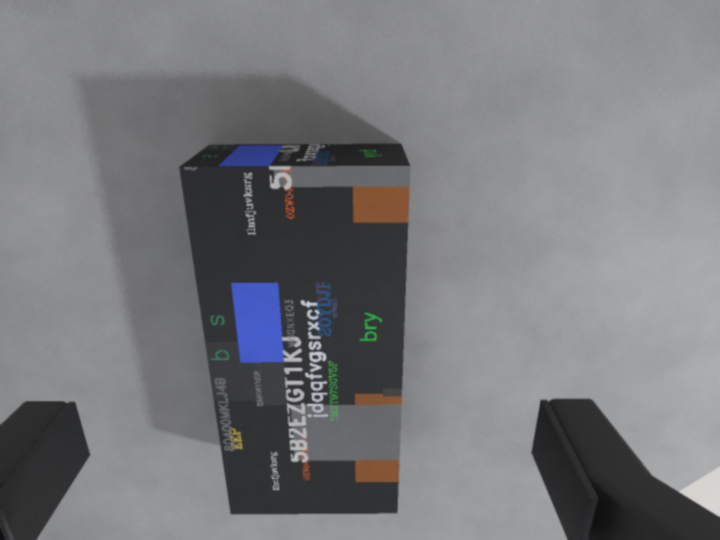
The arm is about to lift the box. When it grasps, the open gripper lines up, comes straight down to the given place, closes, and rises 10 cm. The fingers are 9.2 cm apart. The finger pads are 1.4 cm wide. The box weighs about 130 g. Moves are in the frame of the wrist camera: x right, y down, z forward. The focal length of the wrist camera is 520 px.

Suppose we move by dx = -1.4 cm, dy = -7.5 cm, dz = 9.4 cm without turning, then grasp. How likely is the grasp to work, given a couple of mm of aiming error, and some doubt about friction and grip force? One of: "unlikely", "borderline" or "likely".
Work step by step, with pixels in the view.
Open fingertips: (178, 158) and (417, 157)
Their height above the table: 1.4 cm
Way in: clear.
The fingers overlap it by 2.6 cm from their tips.
Width at the pads: 7.7 cm
Once gripped, the pads press on it head-on.
Weight: about 130 g
Center of mass: (310, 341), 8.0 cm horizontally from the middle of where it's gripped
The pads can hold that.
Answer: likely

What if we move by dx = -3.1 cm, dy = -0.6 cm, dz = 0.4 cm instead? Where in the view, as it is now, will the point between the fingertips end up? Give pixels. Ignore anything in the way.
(162, 393)

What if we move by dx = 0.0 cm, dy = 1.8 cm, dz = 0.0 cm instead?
(307, 513)

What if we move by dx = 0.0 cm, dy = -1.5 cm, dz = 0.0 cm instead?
(309, 353)

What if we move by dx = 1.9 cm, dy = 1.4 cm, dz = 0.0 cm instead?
(403, 495)
